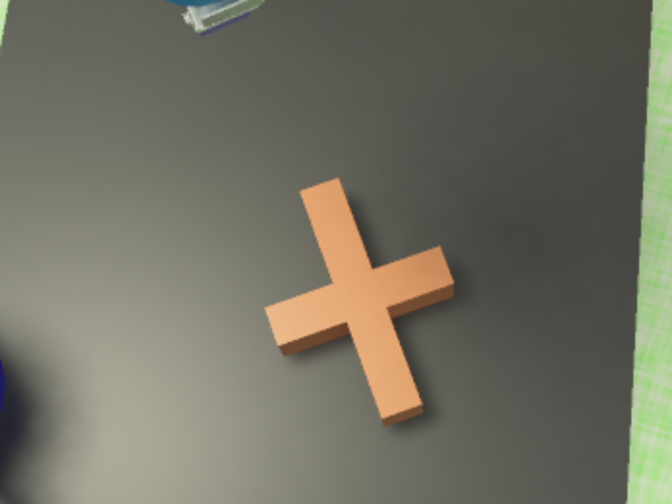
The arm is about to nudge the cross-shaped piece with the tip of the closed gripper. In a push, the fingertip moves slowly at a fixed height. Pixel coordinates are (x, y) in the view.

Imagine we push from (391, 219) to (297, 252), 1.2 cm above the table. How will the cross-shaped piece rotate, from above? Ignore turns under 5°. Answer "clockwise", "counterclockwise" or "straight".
counterclockwise
